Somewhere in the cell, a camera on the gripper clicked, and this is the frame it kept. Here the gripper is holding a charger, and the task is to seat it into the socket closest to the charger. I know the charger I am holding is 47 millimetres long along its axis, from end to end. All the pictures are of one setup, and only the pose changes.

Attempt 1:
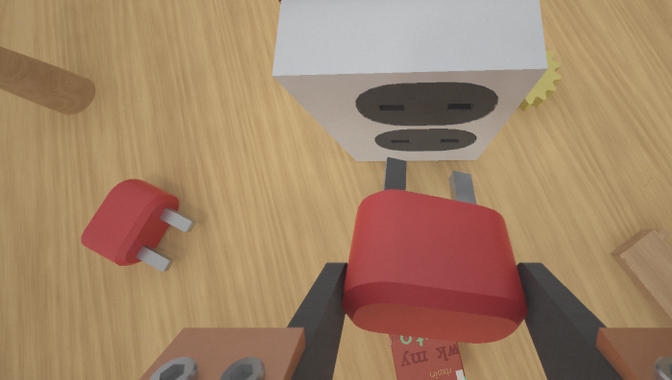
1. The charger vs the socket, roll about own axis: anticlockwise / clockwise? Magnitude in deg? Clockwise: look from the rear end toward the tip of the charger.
clockwise, 17.7 degrees
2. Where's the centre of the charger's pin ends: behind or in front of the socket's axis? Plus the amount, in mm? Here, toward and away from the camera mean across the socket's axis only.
behind, 6 mm
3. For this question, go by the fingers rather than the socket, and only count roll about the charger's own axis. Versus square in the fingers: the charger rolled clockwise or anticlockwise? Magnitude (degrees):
clockwise, 15.0 degrees
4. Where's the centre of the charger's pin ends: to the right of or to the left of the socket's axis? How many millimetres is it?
0 mm
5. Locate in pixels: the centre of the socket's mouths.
[425, 108]
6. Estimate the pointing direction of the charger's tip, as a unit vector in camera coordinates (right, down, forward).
[0.02, -0.67, 0.74]
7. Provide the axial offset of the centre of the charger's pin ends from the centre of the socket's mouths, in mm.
19 mm

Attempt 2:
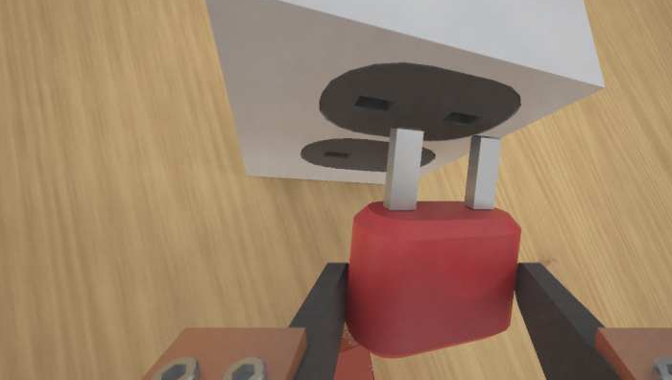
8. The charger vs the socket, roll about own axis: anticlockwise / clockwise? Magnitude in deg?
clockwise, 1.5 degrees
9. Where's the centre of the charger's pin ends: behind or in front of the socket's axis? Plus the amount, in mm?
behind, 4 mm
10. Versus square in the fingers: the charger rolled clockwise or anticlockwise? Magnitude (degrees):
clockwise, 24.2 degrees
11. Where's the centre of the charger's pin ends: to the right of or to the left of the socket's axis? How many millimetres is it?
right, 6 mm
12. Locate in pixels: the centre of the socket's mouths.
[420, 112]
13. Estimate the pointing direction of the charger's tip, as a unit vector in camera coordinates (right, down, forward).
[0.10, -0.99, -0.05]
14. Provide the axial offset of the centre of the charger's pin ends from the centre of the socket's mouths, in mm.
4 mm
